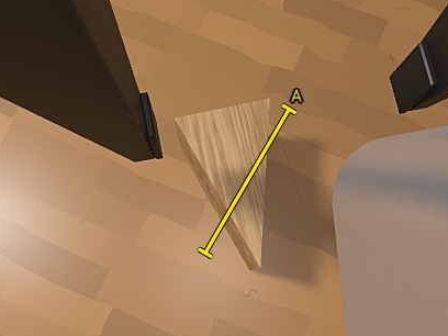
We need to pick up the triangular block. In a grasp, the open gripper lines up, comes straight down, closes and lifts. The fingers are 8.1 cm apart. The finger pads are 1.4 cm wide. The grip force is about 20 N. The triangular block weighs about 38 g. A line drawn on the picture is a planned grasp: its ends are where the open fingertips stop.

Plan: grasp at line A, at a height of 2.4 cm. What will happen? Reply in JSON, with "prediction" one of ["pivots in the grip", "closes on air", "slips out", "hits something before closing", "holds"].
{"prediction": "holds"}
